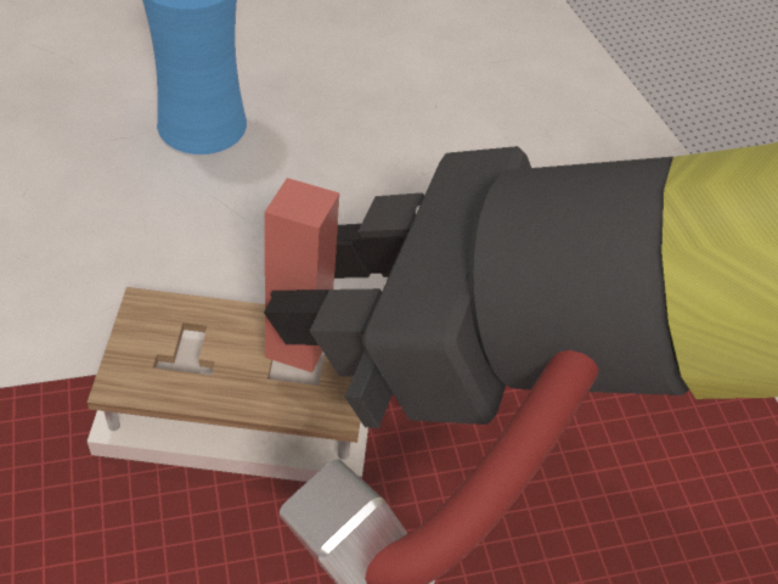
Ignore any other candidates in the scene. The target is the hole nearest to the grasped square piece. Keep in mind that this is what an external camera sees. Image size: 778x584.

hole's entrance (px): (297, 360)
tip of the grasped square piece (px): (298, 347)
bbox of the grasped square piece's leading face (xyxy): [265, 323, 330, 372]
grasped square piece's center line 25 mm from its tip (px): (299, 304)
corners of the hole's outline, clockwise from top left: (276, 337), (326, 343), (319, 385), (267, 379)
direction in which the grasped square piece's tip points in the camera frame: [-0.09, 0.69, 0.72]
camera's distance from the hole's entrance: 40.4 cm
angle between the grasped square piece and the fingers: 63.9°
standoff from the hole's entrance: 14.4 mm
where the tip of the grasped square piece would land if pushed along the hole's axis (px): (298, 367)

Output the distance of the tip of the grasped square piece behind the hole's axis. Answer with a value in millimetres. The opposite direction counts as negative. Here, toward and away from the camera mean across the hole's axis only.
-3.4

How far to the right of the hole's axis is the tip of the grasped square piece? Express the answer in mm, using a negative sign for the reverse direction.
0.3

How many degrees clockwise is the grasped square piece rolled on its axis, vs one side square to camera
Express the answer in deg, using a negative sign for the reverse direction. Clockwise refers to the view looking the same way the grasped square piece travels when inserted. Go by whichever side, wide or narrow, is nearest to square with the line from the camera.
20.8

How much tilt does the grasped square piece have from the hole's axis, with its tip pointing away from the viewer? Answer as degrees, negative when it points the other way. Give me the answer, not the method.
-5.4

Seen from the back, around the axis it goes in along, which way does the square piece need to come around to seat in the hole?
Counterclockwise

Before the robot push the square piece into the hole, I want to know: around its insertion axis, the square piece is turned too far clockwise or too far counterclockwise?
Too far clockwise
